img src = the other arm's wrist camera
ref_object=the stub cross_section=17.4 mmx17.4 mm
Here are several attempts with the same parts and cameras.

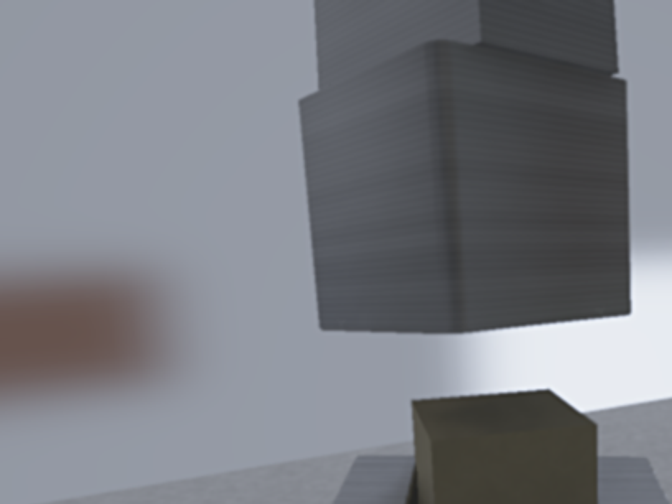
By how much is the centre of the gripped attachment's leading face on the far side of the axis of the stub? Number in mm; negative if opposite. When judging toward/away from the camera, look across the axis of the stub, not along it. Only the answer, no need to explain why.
1
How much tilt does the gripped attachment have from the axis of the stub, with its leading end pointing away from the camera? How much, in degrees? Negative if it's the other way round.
-5
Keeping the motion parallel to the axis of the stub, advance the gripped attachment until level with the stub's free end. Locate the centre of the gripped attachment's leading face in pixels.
(478, 409)

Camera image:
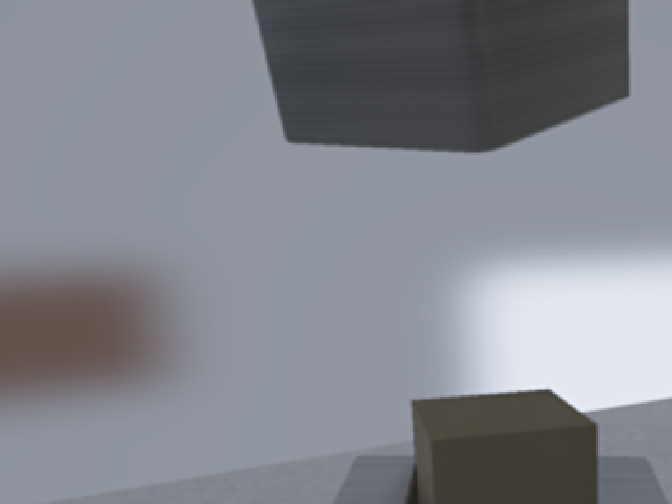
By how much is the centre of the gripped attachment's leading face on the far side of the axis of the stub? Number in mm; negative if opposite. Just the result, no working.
-2
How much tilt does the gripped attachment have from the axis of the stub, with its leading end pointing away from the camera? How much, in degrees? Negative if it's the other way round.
16
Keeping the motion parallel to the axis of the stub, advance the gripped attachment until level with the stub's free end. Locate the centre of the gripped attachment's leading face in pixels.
(474, 416)

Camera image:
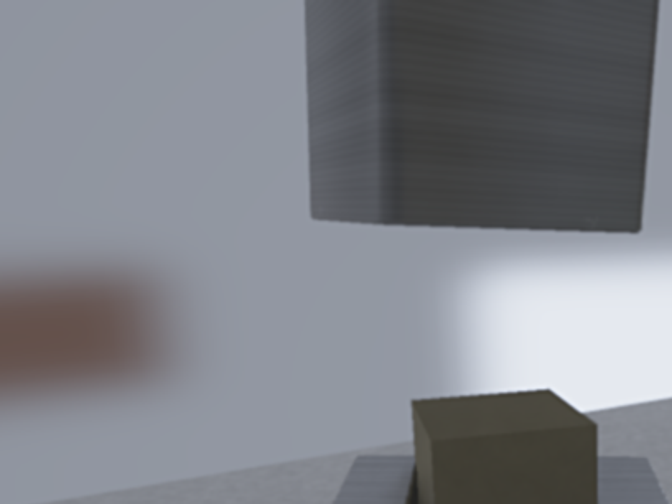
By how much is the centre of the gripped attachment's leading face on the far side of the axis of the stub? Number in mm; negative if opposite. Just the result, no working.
-5
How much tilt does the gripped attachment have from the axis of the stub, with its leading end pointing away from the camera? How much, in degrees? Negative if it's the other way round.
0
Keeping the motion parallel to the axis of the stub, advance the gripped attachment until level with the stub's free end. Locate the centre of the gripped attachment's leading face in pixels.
(475, 424)

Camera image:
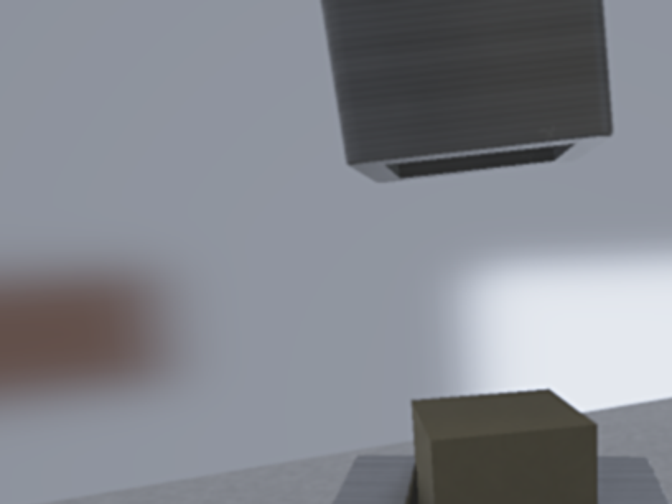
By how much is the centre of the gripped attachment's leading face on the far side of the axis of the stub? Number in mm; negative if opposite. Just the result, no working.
5
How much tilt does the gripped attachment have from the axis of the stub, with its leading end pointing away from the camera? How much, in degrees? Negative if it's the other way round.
-1
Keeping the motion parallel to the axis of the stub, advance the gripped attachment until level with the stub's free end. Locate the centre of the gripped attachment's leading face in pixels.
(488, 401)

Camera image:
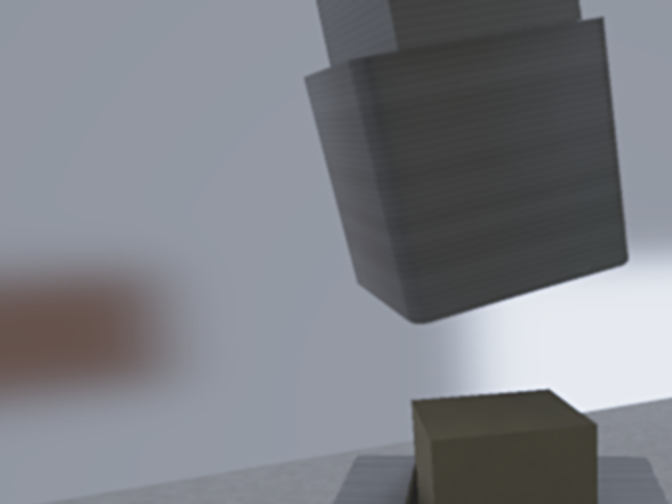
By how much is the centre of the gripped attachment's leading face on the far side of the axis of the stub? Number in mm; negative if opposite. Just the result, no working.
8
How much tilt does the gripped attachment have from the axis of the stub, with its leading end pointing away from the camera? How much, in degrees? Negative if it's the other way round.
9
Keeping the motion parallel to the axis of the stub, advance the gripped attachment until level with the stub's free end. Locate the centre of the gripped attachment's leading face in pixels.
(489, 395)

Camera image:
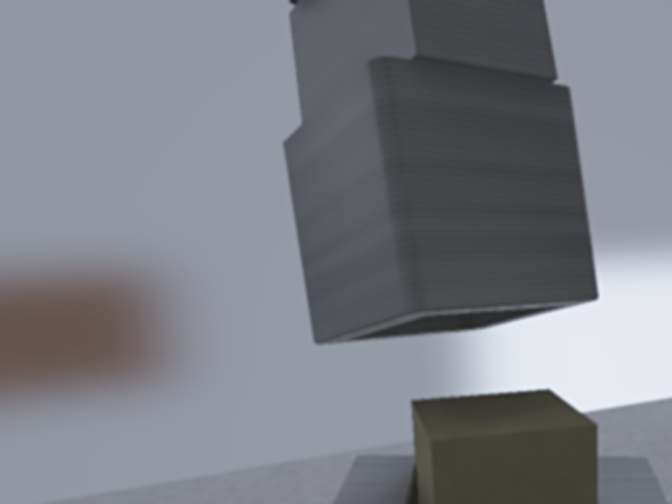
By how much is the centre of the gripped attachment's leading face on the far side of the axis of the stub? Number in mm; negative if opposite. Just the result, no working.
7
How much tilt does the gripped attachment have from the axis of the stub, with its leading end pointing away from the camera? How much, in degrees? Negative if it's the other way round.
-13
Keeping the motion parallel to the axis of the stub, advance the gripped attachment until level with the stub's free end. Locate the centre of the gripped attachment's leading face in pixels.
(457, 398)
